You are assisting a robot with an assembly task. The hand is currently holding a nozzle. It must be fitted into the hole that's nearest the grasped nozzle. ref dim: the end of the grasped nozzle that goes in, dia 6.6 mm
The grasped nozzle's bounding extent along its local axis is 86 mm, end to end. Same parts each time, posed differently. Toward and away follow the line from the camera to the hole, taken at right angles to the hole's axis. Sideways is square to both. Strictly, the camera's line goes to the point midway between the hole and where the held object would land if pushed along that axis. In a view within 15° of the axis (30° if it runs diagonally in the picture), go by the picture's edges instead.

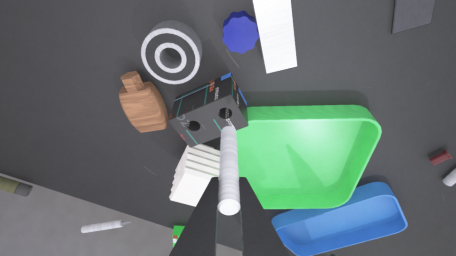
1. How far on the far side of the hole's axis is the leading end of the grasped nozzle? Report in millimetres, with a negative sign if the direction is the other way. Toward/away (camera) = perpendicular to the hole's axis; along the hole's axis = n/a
-1.7
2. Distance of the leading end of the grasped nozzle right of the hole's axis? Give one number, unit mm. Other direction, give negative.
+2.8
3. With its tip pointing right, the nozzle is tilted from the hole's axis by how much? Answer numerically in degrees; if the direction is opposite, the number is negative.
0
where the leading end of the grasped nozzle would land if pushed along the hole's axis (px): (228, 111)
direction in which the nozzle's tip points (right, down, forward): [0.00, -0.51, 0.86]

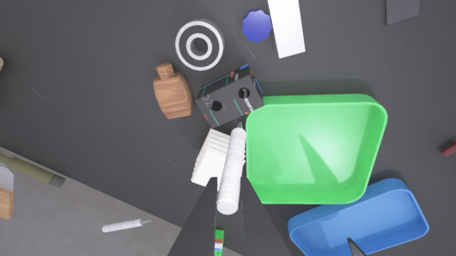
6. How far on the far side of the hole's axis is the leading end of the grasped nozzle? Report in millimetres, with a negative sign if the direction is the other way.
+4.3
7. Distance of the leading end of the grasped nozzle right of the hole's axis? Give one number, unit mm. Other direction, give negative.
-2.6
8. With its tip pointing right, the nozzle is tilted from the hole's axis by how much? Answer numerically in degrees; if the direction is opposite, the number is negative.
+4
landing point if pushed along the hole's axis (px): (241, 97)
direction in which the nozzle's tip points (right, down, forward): [0.12, -0.49, 0.87]

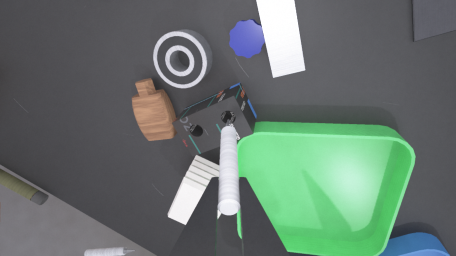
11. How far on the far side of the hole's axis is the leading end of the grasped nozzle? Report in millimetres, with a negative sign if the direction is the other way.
+1.0
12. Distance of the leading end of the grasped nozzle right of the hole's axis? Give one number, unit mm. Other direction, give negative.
+1.0
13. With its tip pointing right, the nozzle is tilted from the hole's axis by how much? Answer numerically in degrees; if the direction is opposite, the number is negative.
-11
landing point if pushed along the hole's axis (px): (229, 119)
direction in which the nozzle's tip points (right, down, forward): [0.00, -0.51, 0.86]

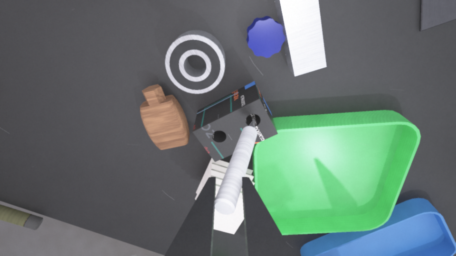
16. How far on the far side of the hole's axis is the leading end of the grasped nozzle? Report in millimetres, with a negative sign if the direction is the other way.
-0.5
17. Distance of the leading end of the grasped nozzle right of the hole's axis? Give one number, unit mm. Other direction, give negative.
+0.8
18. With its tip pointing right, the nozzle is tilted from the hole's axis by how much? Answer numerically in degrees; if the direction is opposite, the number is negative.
+15
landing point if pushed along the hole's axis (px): (254, 119)
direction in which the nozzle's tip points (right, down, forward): [0.25, -0.51, 0.82]

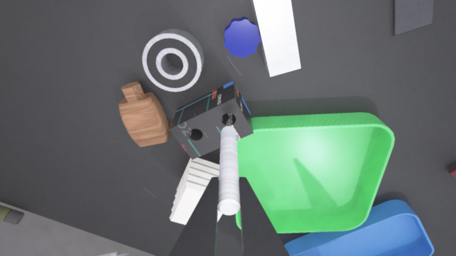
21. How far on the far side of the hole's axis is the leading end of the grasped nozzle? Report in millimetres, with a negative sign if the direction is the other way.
0.0
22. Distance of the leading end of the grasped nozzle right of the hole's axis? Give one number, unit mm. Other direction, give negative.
0.0
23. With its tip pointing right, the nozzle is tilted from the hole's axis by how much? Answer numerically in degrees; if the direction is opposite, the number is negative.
0
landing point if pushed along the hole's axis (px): (228, 119)
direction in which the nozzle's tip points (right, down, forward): [0.00, -0.51, 0.86]

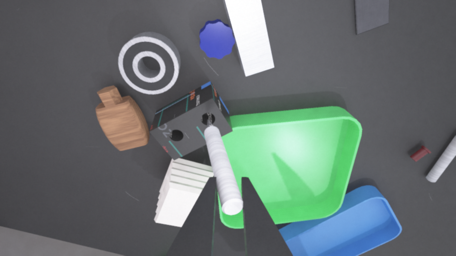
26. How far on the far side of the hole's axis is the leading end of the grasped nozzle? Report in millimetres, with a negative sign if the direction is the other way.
-3.3
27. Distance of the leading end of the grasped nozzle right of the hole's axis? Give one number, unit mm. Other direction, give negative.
0.0
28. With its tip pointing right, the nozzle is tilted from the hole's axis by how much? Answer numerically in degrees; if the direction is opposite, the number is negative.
-6
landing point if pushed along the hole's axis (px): (207, 115)
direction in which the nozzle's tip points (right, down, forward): [-0.21, -0.51, 0.84]

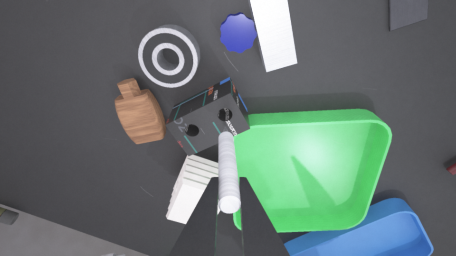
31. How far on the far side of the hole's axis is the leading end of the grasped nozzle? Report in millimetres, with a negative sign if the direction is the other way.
+9.9
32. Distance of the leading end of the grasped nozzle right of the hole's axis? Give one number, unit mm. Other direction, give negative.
+0.4
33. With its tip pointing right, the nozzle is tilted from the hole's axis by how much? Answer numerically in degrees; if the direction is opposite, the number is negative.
-2
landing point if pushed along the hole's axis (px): (225, 126)
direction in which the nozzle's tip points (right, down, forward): [-0.03, -0.43, 0.90]

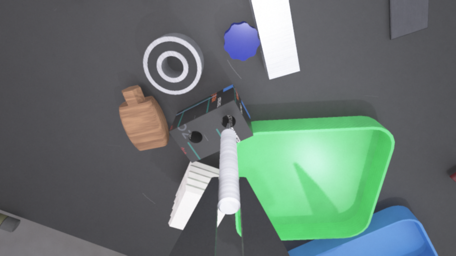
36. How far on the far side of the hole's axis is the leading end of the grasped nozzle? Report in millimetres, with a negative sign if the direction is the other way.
+1.7
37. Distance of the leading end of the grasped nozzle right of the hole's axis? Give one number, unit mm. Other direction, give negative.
-0.1
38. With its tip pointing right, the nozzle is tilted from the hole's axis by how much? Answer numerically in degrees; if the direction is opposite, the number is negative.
0
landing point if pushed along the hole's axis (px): (228, 123)
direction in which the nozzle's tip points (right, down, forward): [0.00, -0.47, 0.88]
